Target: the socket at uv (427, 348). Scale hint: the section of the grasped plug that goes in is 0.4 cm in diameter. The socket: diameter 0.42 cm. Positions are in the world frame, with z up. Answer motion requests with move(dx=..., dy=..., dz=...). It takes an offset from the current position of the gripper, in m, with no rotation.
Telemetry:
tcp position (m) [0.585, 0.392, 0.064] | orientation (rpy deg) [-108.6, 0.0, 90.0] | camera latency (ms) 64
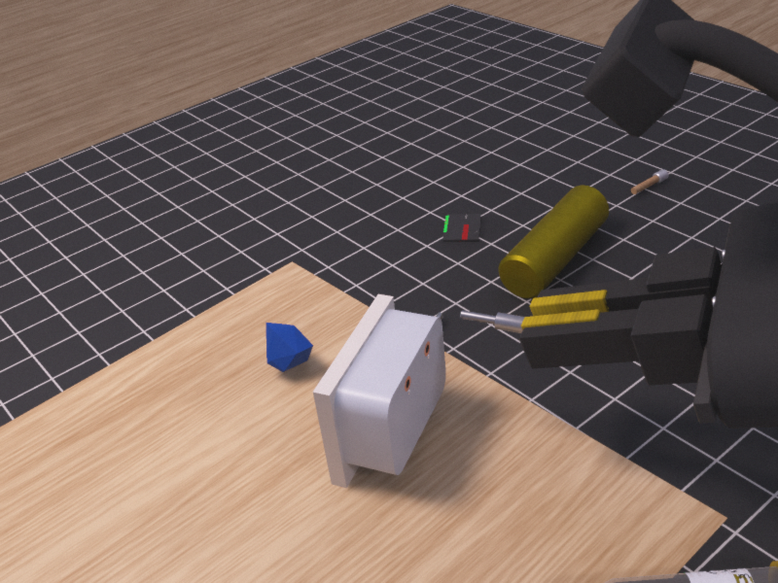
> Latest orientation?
[-108.6, 0.0, 90.0]
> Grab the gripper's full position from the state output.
[0.585, 0.392, 0.064]
